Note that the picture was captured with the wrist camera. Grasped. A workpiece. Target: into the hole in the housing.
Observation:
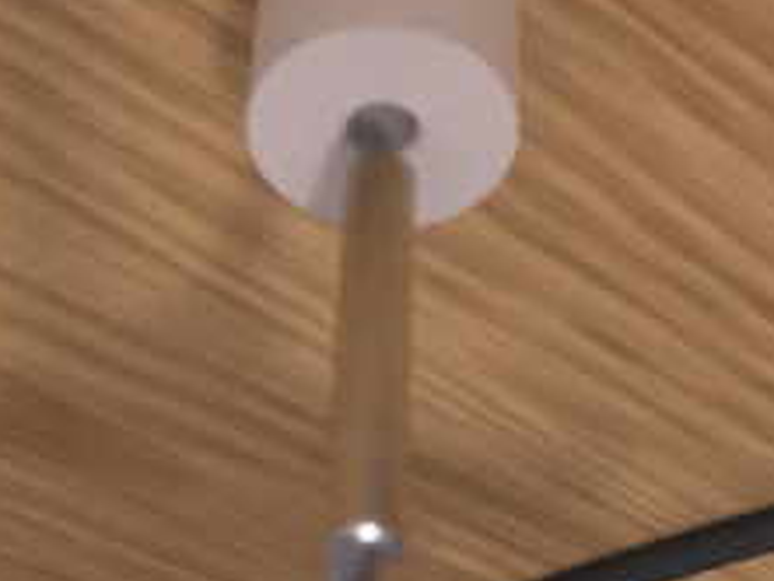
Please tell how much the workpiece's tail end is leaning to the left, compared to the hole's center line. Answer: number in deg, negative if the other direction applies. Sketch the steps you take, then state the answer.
Leading end at [380, 172]
30 mm back along its center line: [364, 529]
If it were straight, that would be at [364, 529]
The difference has a component of 0.0 px to the right
At about 16.32 px/mm, that's 0.0 / 16.32 = 0.0 mm
Its tail end leans asin(0.0 / 30) = 0° that way
=> 0
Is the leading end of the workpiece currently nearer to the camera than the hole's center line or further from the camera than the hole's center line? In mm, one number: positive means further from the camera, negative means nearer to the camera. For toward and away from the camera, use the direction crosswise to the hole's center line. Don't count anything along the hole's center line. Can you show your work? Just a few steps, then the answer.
Leading end at [380, 172], hole at [382, 134]
Gap along the axis ≈ 6.3 mm
Pushed straight in, it lands at [383, 109]
Its miss has a component of 25.6 px nearer to the camera
Scale that way ≈ 10.23 px/mm
Offset = 25.6 / 10.23 = 2.5 mm
=> -2.5
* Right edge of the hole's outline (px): [417, 136]
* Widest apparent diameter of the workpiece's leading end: 57 px
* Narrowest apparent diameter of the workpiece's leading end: 41 px
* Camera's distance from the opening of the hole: 12.7 cm
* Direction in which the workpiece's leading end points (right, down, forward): [0.04, -0.85, 0.52]
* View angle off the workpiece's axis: 45°
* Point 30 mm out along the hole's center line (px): [367, 468]
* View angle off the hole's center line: 44°
